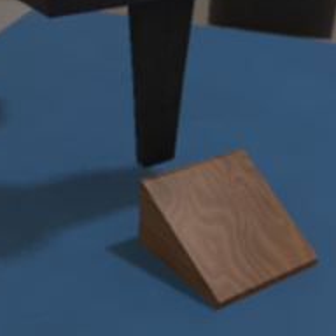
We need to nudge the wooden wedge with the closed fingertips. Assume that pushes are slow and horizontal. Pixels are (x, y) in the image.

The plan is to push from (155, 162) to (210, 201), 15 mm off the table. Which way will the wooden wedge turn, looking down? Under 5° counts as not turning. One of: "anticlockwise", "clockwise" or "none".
none
